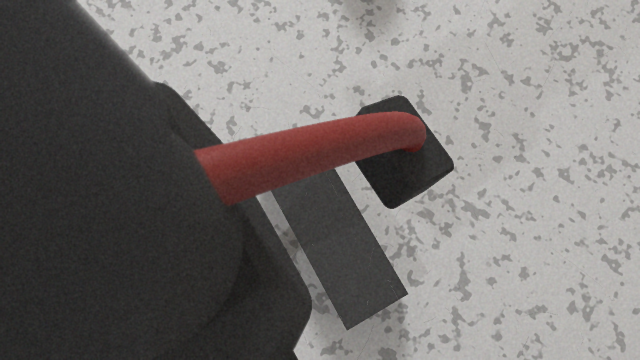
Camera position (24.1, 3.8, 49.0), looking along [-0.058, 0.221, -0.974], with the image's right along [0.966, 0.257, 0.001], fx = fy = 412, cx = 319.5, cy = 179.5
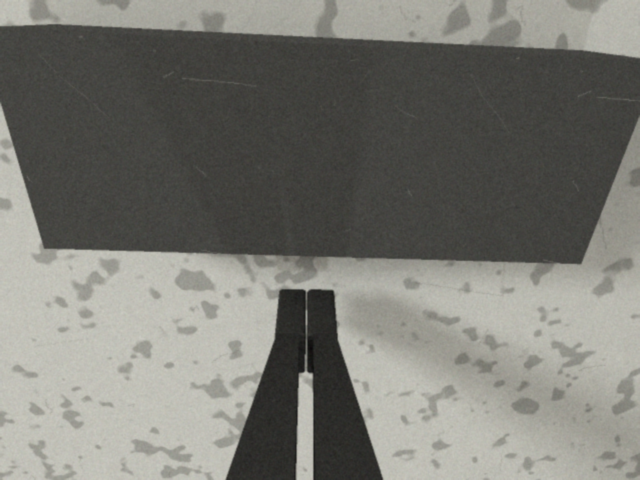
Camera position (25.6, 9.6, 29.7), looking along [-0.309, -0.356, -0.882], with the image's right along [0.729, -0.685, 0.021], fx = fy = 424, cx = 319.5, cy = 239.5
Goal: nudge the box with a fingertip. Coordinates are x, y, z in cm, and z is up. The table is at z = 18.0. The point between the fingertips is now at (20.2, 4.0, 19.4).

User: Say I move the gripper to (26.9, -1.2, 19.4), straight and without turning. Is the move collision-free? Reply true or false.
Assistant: true

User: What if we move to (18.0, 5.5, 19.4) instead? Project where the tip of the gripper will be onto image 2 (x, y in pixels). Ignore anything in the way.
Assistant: (222, 321)

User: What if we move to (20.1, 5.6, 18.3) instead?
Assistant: (269, 258)

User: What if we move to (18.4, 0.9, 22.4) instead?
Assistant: (338, 475)
